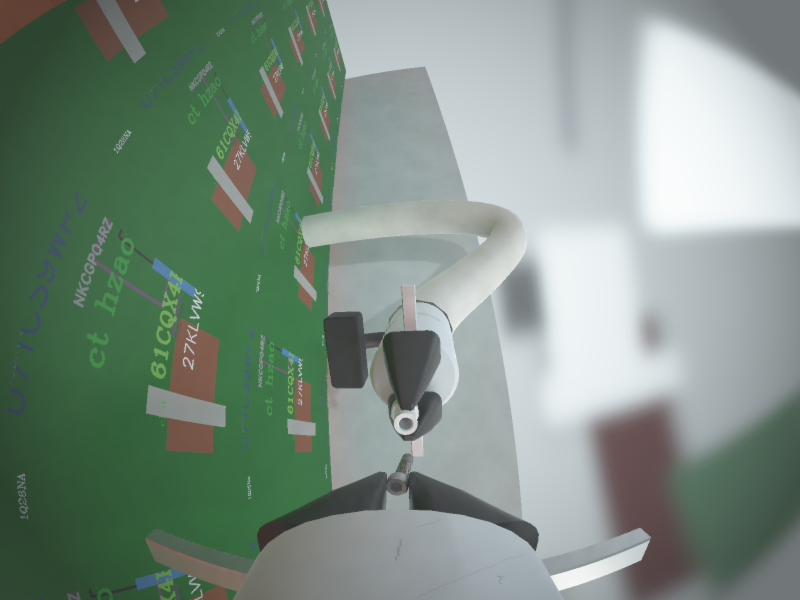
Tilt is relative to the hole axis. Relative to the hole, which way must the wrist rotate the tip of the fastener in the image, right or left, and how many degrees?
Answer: Left, 11 degrees

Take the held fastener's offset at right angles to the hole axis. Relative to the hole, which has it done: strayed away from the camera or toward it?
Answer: away

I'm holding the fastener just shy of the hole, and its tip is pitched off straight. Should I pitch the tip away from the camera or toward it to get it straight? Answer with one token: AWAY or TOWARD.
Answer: TOWARD
